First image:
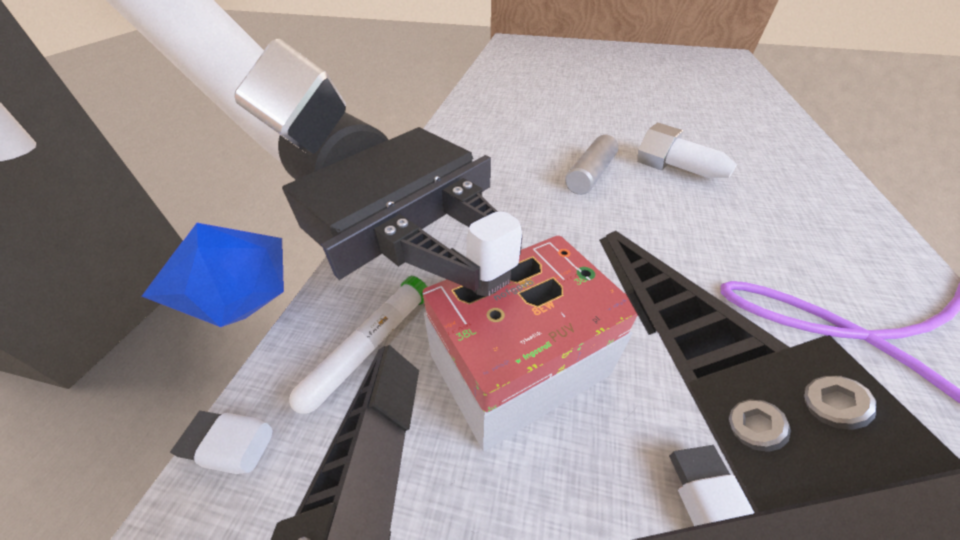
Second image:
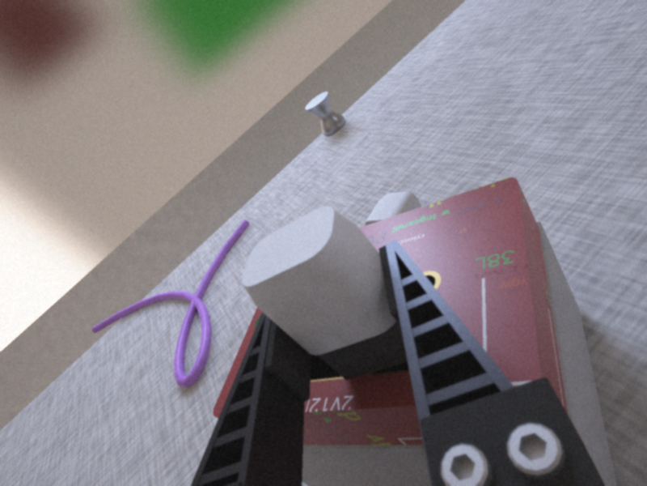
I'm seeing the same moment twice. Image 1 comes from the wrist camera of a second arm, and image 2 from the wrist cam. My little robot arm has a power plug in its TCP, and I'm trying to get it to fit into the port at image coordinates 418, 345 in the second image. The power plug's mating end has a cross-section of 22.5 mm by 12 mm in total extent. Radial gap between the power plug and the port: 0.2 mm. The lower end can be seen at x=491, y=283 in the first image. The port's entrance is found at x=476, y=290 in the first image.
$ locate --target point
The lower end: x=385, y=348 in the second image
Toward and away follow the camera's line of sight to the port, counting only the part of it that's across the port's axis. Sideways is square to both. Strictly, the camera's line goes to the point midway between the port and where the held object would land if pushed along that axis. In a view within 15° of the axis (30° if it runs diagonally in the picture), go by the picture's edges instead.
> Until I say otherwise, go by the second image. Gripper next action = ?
Twist the power plug 10 deg clockwise, as seen from its top. Shift the power plug 6.7 mm right and 6.1 mm towards the camera. Then guide it straight in.
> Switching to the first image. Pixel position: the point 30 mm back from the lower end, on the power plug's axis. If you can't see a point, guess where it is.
x=493, y=241
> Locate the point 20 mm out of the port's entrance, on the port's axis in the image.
x=476, y=263
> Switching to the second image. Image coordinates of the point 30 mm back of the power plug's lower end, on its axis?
x=314, y=274
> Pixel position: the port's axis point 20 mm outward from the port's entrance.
x=377, y=294
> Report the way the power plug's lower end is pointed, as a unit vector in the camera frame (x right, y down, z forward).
[0.58, 0.65, 0.49]
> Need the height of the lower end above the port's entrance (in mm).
0.5 mm
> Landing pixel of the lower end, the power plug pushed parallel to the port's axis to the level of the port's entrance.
x=386, y=349
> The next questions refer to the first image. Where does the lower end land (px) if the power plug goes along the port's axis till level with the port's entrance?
x=491, y=284
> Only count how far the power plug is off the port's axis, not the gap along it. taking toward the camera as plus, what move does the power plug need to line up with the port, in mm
+4.4 mm
